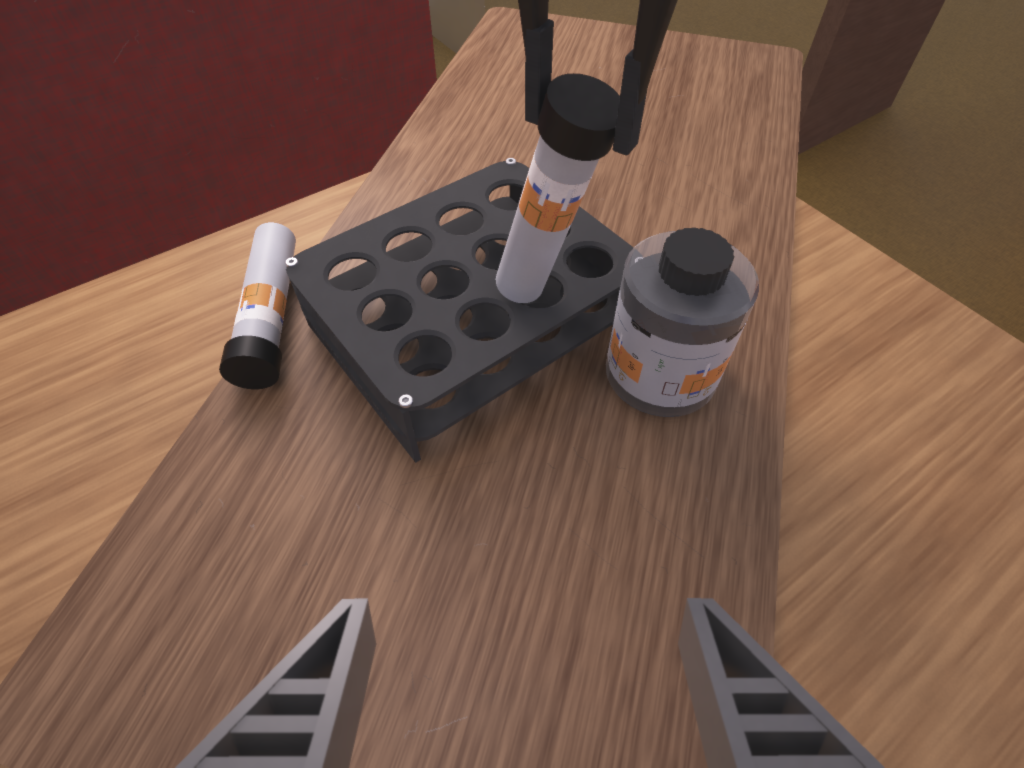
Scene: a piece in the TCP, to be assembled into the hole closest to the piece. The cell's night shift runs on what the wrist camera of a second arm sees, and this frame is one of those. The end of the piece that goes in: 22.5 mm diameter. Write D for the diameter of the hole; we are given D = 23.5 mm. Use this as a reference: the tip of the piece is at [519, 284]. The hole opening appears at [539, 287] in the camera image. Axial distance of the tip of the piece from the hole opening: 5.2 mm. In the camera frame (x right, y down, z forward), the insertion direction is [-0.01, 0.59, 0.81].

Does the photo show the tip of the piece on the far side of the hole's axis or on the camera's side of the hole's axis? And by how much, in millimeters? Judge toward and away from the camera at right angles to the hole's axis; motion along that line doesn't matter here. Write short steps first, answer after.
Lower end at [519, 284], hole at [539, 287]
Gap along the axis ≈ 5.2 mm
Pushed straight in, it lands at [518, 292]
Its miss has a component of 4.8 px towards the camera
Scale that way ≈ 1.52 px/mm
Offset = 4.8 / 1.52 = 3.2 mm
Final answer: camera's side, 3.2 mm

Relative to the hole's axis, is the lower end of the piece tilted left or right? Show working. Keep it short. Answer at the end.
Lower end at [519, 284]
50 mm back along its center line: [547, 208]
If it were straight, that would be at [519, 194]
The difference has a component of 27.9 px right
At about 2.52 px/mm, that's 27.9 / 2.52 = 11.1 mm
Its back end leans asin(11.1 / 50) = 13° that way, so its lower end points left
Final answer: left

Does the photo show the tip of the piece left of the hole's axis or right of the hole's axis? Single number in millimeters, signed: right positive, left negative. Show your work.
Lower end at [519, 284], hole at [539, 287]
Gap along the axis ≈ 5.2 mm
Pushed straight in, it lands at [518, 292]
Its miss has a component of 20.5 px left
Scale that way ≈ 2.12 px/mm
Offset = 20.5 / 2.12 = 9.7 mm
Final answer: -9.7

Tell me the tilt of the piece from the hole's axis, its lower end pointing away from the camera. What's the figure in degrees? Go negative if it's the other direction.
8

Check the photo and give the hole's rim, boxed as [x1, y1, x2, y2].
[514, 270, 564, 306]

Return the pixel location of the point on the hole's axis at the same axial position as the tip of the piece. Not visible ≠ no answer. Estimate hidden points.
[539, 280]

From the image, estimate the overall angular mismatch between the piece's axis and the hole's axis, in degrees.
15°
